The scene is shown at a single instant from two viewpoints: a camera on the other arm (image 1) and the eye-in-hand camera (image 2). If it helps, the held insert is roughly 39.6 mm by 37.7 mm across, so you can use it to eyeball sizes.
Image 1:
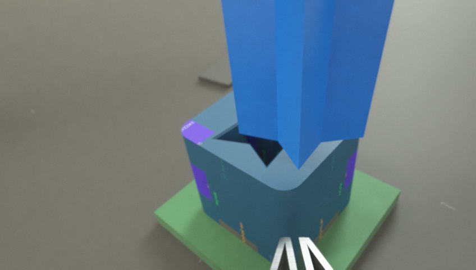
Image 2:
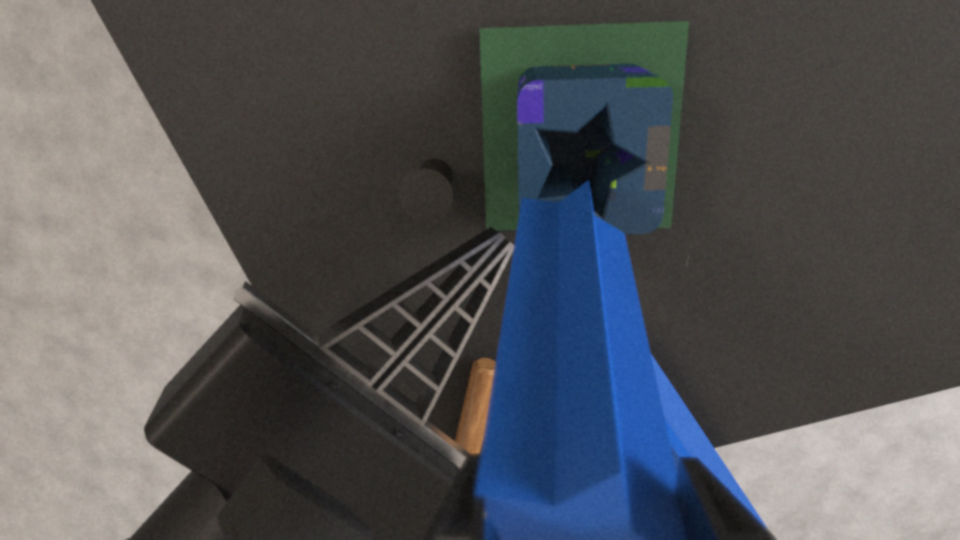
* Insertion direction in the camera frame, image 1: [0.11, 0.76, 0.64]
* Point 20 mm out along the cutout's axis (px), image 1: [266, 84]
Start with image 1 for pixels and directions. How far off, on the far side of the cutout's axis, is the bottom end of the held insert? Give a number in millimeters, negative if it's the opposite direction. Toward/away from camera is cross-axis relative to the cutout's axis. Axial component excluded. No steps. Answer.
-18.7
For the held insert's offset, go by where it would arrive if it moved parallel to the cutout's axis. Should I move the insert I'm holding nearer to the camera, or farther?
I should move it farther.
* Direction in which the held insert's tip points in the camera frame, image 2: [0.12, -0.46, 0.88]
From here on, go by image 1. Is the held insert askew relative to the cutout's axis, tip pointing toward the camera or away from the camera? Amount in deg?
5° away
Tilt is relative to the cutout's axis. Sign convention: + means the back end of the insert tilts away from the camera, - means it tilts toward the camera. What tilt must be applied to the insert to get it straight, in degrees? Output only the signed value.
+5
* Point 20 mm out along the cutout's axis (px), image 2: [591, 178]
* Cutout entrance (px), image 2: [585, 164]
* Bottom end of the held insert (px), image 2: [566, 230]
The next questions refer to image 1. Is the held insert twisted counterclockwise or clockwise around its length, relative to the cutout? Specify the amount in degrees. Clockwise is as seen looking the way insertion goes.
2° clockwise
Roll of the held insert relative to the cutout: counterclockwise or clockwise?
Clockwise
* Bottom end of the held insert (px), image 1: [299, 121]
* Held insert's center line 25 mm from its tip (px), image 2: [567, 260]
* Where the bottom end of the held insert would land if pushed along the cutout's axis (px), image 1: [299, 157]
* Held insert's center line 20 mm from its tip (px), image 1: [301, 72]
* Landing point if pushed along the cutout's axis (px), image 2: [564, 216]
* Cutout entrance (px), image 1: [269, 126]
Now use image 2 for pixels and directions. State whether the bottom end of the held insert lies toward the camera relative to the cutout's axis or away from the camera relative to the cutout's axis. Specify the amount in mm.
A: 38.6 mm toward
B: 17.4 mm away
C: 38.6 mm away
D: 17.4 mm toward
B
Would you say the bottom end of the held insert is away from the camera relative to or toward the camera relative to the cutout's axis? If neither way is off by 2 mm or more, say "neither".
Away
